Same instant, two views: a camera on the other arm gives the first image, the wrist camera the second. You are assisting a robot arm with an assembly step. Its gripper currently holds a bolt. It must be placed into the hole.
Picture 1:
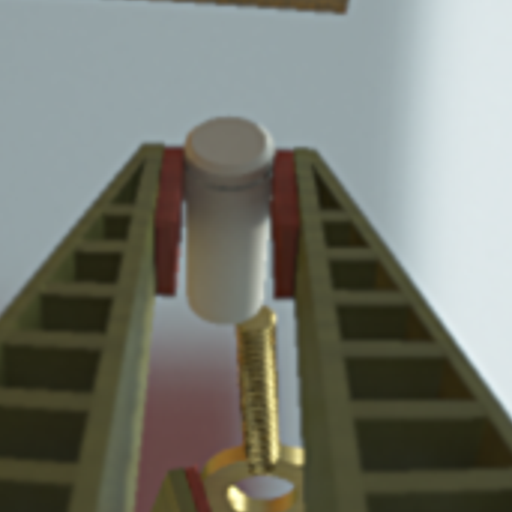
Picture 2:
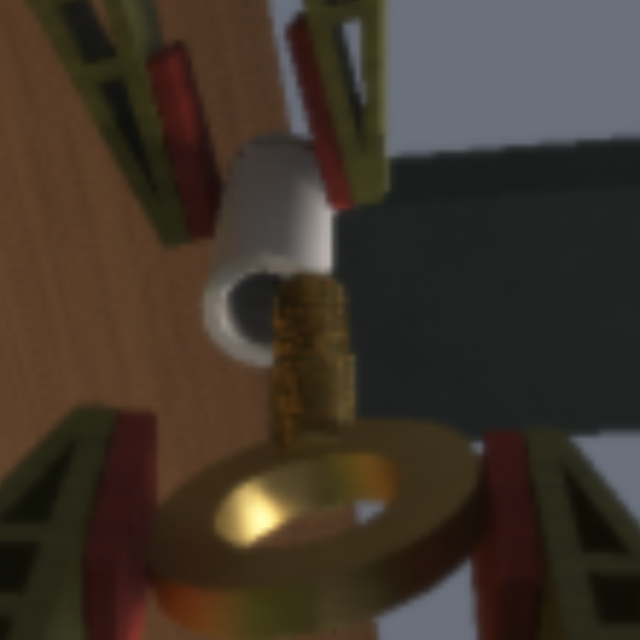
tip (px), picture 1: [255, 316]
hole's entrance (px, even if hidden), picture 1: [224, 295]
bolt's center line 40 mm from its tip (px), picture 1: [262, 484]
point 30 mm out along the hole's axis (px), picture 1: [221, 413]
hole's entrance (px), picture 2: [264, 310]
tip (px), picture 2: [309, 302]
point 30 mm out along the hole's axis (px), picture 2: [241, 509]
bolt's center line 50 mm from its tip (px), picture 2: [317, 594]
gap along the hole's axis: 3 mm
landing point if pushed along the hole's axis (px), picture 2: [311, 286]
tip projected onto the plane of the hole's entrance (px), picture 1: [256, 303]
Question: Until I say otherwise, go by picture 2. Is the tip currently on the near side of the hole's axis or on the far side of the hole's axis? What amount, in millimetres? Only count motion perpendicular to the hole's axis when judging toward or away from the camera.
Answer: near side, 3 mm
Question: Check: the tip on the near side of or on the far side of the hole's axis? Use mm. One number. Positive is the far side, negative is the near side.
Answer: -3
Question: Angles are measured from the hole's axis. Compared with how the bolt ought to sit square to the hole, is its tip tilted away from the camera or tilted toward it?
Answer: Away from the camera
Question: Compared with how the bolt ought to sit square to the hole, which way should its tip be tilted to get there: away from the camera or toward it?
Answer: Toward it
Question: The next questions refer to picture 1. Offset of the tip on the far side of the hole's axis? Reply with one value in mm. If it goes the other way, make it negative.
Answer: -1
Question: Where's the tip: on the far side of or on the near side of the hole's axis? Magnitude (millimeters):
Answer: near side, 1 mm
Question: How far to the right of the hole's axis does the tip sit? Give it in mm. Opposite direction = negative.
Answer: 4
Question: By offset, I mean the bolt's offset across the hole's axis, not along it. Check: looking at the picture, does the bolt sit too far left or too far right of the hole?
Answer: Too far right
